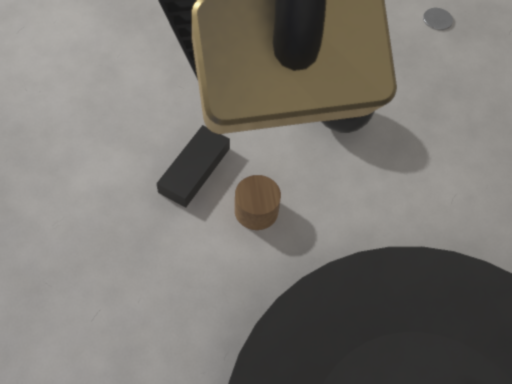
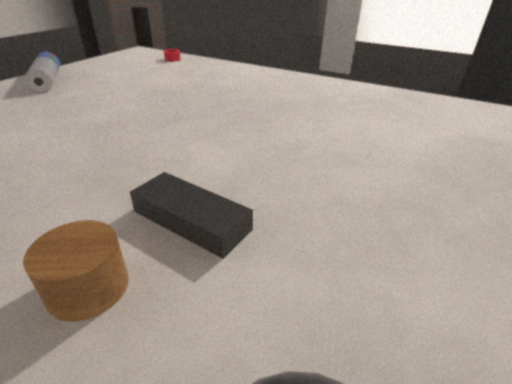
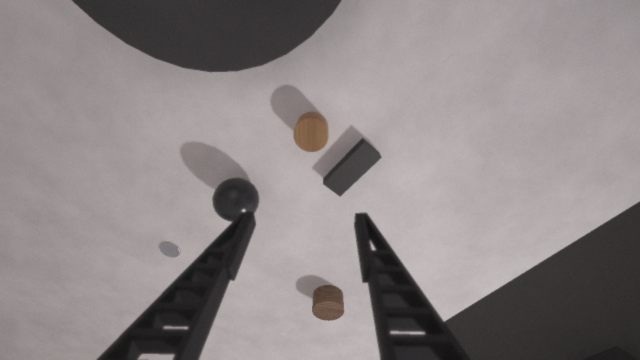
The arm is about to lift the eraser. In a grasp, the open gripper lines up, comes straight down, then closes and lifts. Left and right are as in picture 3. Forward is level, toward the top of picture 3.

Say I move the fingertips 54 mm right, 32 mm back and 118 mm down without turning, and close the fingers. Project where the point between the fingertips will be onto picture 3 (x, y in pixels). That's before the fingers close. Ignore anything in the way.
(372, 168)

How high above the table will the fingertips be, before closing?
9 mm

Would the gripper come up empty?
Yes.

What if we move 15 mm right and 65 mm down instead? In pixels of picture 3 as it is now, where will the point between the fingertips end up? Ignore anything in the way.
(333, 160)
